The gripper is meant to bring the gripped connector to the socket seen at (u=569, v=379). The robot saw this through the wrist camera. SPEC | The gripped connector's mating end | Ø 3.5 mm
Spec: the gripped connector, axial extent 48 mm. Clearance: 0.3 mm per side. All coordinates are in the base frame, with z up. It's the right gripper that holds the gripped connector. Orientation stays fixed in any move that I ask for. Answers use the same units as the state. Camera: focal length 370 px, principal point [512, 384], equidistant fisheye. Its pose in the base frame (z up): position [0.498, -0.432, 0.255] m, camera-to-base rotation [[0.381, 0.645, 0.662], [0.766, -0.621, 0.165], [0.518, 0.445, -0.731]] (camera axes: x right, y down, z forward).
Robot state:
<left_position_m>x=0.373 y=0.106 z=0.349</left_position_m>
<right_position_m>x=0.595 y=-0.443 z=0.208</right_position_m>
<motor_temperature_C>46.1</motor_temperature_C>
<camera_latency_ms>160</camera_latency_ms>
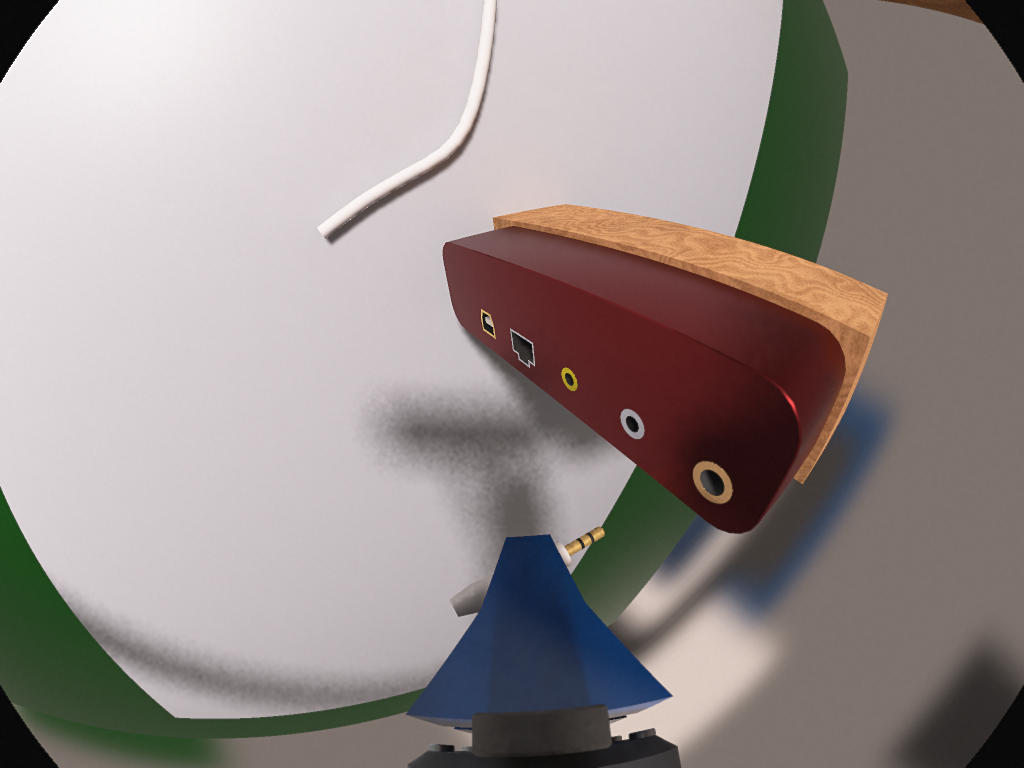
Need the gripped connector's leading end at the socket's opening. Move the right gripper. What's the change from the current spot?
x=-0.032 y=0.020 z=-0.027
